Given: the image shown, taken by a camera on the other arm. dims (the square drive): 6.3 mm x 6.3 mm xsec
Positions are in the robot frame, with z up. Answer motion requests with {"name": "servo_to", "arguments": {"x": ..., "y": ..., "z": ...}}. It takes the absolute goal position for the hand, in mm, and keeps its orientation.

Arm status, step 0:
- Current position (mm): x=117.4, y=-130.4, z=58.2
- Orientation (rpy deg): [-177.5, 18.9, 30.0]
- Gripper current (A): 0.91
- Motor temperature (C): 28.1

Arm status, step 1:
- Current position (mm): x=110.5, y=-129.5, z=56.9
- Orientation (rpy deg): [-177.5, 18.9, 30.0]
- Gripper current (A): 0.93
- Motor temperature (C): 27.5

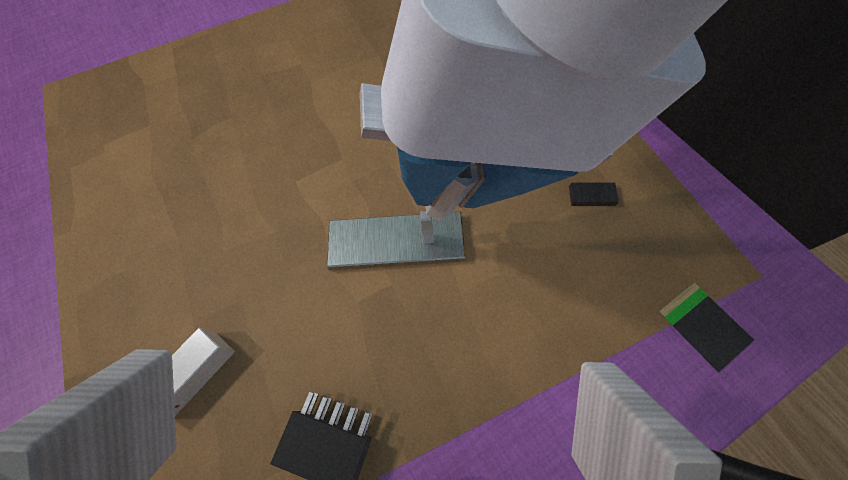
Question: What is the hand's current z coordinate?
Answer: 56.9 mm

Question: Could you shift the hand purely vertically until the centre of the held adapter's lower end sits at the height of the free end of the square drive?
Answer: {"name": "servo_to", "arguments": {"x": 110.5, "y": -129.5, "z": 54.0}}

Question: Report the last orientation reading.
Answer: [-177.5, 18.9, 30.0]

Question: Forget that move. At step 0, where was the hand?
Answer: x=117.4, y=-130.4, z=58.2
